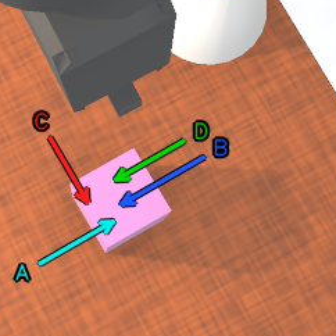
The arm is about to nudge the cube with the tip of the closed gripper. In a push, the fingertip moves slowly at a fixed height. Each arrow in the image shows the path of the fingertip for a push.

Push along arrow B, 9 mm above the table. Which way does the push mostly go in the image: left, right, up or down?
left

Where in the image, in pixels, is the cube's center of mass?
(118, 203)

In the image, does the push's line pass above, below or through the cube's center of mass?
Through it

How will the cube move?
It slides along with almost no turn.
